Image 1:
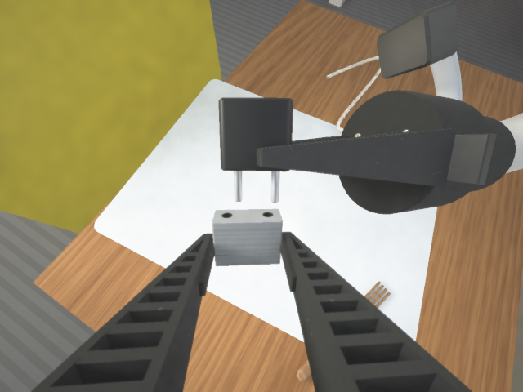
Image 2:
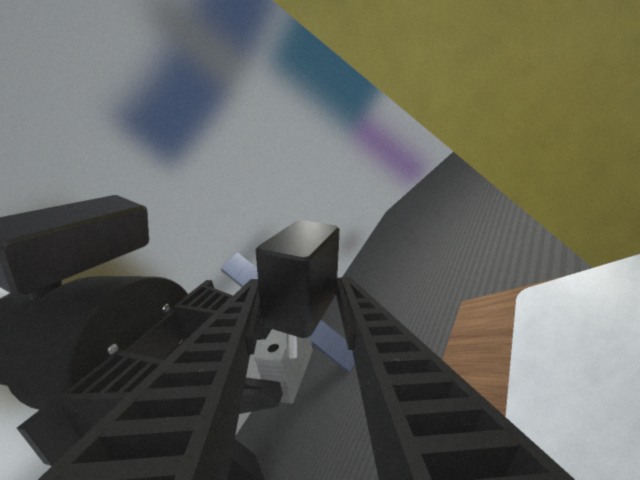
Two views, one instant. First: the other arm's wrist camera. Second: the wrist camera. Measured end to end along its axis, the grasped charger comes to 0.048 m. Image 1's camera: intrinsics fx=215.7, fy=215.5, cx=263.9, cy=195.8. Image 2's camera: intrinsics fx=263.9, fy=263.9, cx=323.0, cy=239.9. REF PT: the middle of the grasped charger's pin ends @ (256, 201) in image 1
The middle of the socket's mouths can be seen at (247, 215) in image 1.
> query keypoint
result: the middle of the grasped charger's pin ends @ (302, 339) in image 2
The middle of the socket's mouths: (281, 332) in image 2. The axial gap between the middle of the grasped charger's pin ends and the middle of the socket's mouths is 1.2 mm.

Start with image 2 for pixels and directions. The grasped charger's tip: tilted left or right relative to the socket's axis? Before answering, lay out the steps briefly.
Tip at (302, 339)
30 mm back along its center line: (302, 278)
If it were straight, that would be at (288, 277)
The difference has a component of 12.7 px right
At about 2.59 px/mm, that's 12.7 / 2.59 = 4.9 mm
Its tail end leans asin(4.9 / 30) = 9° that way, so its tip points left
Answer: left
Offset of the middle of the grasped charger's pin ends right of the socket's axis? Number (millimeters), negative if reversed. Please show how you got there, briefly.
Tip at (302, 339), socket at (281, 332)
Gap along the axis ≈ 1.2 mm
Pushed straight in, it lands at (303, 341)
Its miss has a component of 18.9 px right
Scale that way ≈ 2.29 px/mm
Offset = 18.9 / 2.29 = 8.3 mm
Answer: +8.3
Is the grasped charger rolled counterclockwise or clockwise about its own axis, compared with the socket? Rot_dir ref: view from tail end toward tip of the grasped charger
clockwise
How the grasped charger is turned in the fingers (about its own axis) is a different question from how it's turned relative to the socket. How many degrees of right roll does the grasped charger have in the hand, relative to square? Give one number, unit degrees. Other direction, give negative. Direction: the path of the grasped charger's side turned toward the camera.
-26
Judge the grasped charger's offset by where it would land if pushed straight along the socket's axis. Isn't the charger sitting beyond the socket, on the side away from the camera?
No
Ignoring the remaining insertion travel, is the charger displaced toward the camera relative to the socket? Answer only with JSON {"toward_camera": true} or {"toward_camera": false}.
{"toward_camera": true}
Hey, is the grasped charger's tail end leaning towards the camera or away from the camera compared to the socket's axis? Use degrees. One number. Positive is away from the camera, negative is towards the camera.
-6
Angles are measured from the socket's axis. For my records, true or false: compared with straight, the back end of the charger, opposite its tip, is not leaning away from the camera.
True
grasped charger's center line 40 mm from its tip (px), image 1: (256, 120)
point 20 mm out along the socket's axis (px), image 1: (247, 173)
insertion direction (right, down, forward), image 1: [-0.02, 0.92, 0.40]
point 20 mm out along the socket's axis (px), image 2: (271, 295)
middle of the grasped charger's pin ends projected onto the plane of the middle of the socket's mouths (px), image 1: (256, 203)
